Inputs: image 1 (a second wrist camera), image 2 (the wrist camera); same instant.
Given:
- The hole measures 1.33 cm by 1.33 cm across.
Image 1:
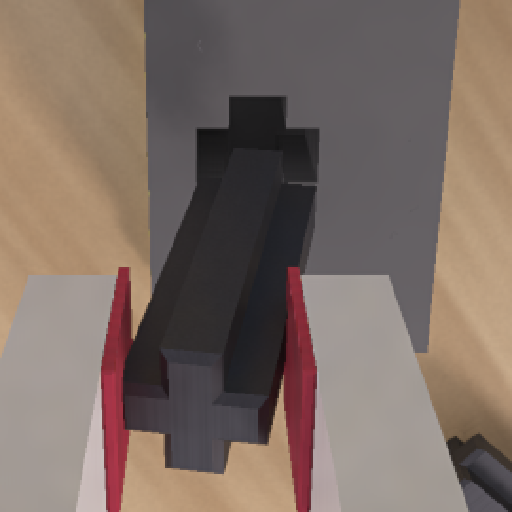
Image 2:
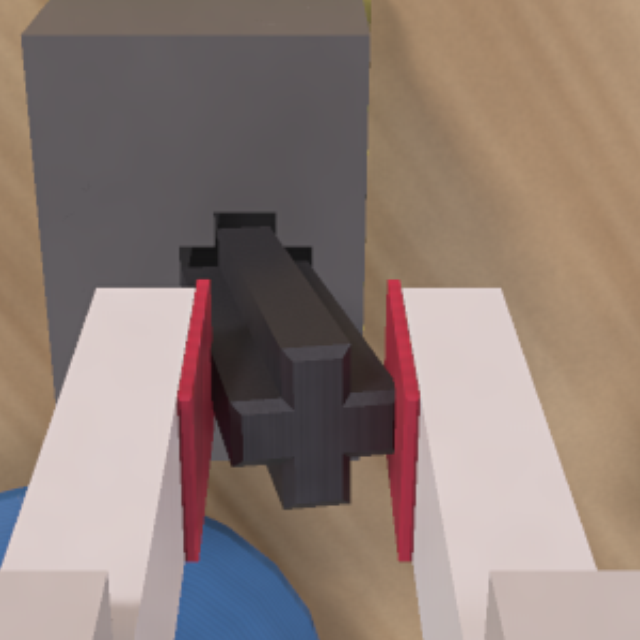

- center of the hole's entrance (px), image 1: (257, 155)
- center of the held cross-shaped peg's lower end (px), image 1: (258, 199)
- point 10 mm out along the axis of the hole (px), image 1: (260, 186)
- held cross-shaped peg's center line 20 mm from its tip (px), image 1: (226, 303)
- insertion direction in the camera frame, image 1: [0.00, -0.44, 0.90]
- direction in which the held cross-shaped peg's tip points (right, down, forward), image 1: [0.18, -0.55, 0.81]
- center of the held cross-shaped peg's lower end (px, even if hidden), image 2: (244, 287)
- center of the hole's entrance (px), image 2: (246, 274)
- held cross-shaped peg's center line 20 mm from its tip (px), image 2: (278, 354)
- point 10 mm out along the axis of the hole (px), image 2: (242, 317)
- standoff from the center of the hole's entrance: 8 mm
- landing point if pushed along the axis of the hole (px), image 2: (247, 255)
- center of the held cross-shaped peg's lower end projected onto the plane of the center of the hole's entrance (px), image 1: (255, 174)
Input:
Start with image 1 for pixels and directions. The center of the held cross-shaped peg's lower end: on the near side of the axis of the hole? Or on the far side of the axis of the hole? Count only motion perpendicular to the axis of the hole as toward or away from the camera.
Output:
far side
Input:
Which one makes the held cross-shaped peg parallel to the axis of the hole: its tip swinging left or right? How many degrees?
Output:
11° left
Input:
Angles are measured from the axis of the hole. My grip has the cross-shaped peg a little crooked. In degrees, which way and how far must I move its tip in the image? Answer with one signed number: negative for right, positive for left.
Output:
11°
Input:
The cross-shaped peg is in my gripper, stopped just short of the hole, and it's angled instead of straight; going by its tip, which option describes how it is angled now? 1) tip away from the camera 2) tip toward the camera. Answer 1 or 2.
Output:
2
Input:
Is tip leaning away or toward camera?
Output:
toward
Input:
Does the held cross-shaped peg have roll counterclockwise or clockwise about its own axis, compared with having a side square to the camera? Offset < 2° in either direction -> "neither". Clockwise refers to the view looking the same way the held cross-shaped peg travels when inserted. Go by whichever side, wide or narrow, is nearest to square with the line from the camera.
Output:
counterclockwise
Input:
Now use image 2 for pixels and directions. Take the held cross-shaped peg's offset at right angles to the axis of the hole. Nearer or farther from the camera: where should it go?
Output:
farther
